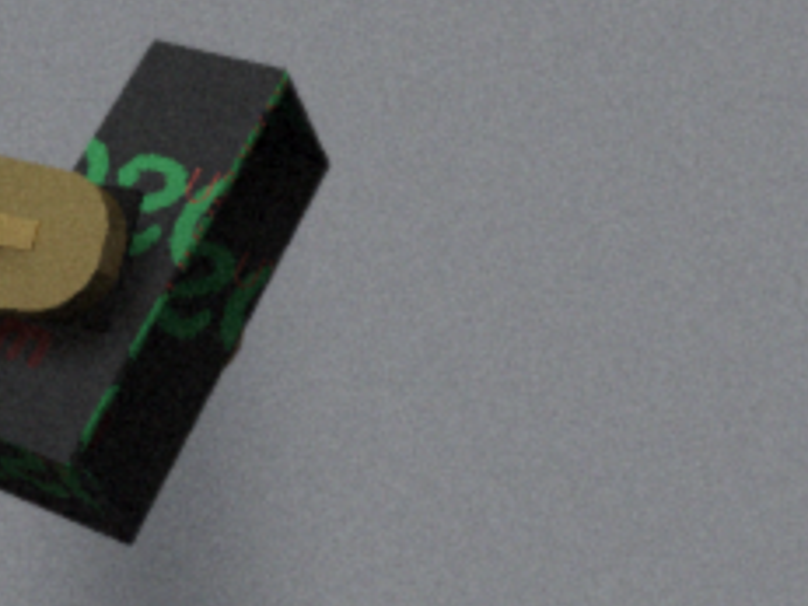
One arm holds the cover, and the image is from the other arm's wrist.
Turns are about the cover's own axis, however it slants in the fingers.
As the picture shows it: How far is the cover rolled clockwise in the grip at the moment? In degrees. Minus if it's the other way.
17
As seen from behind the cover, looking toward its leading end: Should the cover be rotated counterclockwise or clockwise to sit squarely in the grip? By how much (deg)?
17° clockwise
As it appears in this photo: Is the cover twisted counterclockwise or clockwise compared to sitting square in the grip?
clockwise
